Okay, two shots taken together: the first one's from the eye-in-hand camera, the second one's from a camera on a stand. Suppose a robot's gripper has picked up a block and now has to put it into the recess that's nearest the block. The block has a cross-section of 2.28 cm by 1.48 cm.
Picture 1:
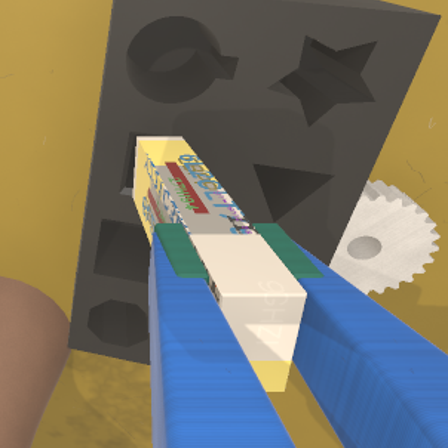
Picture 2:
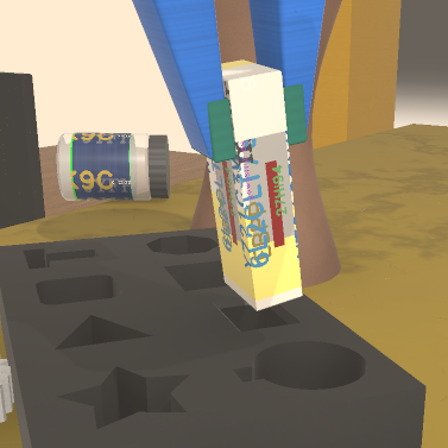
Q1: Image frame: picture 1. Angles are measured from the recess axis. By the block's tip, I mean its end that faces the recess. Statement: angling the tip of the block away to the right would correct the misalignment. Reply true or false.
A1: true

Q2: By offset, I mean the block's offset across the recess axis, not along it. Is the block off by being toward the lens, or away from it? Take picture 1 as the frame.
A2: Toward the lens, 6.2 mm.

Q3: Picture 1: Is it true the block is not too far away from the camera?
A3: Yes

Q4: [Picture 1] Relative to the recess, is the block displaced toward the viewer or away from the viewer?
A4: Toward the viewer

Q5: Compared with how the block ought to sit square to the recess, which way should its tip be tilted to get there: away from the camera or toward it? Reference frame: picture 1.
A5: Toward it

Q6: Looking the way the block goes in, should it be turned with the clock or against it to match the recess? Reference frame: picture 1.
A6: With it

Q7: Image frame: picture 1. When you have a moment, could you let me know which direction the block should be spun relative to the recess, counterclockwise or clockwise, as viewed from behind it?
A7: Clockwise

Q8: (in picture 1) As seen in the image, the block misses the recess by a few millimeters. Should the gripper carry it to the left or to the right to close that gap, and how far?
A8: To the left, 1.8 mm

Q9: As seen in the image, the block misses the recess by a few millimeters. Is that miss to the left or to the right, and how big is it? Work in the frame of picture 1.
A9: To the right, 1.8 mm

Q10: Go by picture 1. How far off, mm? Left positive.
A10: -1.8 mm
